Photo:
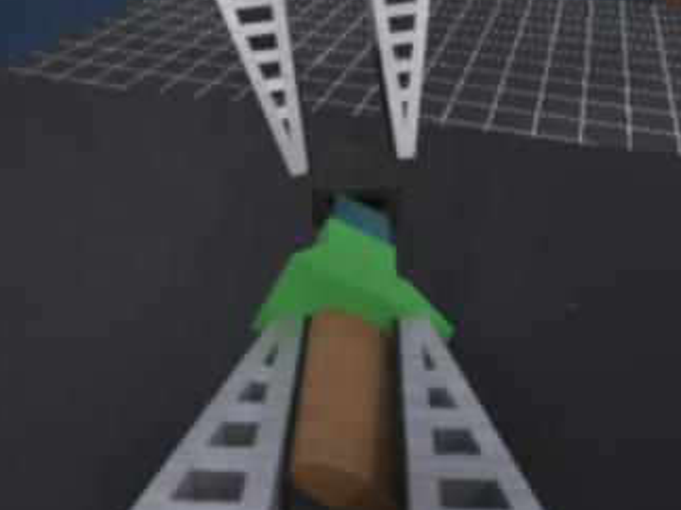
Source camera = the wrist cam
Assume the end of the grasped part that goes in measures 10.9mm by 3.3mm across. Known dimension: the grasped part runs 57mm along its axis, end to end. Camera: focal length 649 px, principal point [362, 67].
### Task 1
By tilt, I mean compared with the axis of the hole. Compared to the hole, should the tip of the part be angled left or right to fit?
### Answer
Left.

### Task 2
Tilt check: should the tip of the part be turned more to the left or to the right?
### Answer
left

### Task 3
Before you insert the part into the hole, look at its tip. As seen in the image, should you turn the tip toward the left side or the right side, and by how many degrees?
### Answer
The left side, 6 degrees

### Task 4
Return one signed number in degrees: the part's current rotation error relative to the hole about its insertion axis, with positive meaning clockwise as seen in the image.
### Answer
27

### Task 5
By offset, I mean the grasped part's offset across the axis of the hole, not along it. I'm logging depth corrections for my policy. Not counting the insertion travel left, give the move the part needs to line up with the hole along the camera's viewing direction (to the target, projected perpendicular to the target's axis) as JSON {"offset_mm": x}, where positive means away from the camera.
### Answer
{"offset_mm": 2.6}

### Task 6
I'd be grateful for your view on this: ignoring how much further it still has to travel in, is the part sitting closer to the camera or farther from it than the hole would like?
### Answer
closer

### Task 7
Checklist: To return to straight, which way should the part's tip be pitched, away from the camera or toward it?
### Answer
The tip should be pitched 3° away from the camera.
